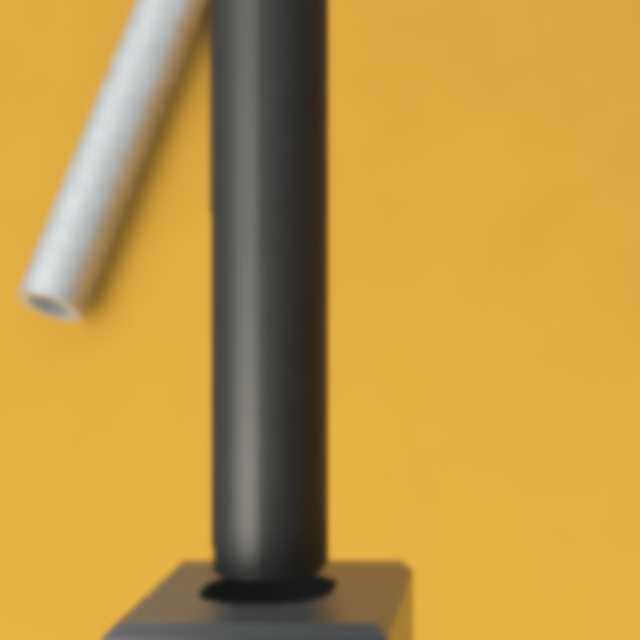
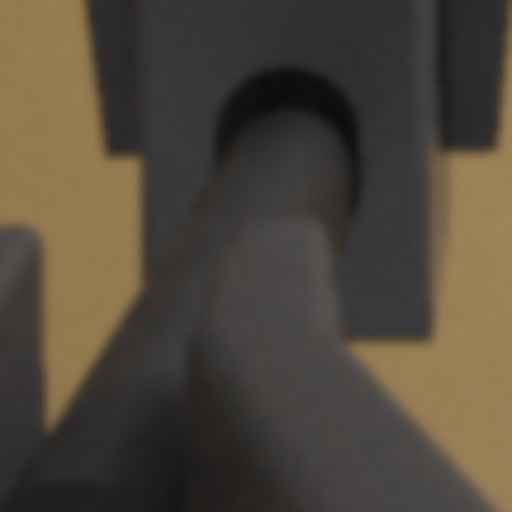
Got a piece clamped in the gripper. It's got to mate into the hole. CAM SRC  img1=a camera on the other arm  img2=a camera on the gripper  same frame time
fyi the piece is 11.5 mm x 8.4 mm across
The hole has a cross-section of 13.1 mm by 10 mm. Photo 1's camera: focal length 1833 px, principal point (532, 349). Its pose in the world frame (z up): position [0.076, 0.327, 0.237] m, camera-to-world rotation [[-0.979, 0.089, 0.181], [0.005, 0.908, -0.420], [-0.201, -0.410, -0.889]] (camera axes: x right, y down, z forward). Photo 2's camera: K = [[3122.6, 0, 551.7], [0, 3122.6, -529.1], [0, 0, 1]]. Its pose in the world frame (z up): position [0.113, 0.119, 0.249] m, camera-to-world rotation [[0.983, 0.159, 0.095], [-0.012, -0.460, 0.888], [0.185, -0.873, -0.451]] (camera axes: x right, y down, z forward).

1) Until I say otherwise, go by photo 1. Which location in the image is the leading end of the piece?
(270, 565)

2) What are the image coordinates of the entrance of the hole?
(268, 588)

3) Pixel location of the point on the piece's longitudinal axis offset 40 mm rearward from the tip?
(269, 41)

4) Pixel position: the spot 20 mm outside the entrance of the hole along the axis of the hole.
(266, 325)

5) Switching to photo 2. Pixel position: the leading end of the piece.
(287, 196)

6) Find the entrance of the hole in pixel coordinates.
(287, 163)

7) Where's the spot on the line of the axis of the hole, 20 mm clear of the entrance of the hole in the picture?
(258, 230)

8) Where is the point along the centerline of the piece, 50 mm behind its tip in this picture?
(192, 390)

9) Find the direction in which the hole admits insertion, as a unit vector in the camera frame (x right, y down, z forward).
[0.00, 0.02, 1.00]

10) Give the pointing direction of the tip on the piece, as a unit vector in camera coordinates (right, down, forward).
[0.01, 0.03, 1.00]

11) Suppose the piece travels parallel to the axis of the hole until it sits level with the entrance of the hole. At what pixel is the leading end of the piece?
(289, 192)

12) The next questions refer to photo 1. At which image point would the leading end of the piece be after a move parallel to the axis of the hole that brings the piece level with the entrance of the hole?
(270, 583)

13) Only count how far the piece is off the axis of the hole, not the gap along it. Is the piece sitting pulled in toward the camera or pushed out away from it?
Pushed out away from the camera, 2.0 mm.

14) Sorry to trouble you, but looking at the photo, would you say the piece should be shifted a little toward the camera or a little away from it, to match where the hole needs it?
toward

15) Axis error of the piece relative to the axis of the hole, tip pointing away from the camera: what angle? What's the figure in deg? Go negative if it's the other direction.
+1

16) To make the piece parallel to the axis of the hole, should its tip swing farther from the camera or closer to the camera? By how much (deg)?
closer, 1°

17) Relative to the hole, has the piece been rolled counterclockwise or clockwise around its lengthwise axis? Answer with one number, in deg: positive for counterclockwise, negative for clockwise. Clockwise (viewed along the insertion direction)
0

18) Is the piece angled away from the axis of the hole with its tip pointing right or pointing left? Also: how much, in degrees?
0°

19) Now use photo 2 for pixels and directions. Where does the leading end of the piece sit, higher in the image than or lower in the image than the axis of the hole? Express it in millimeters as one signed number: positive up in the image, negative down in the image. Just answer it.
-2.0

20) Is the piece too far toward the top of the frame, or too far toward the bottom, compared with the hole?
Too far toward the bottom
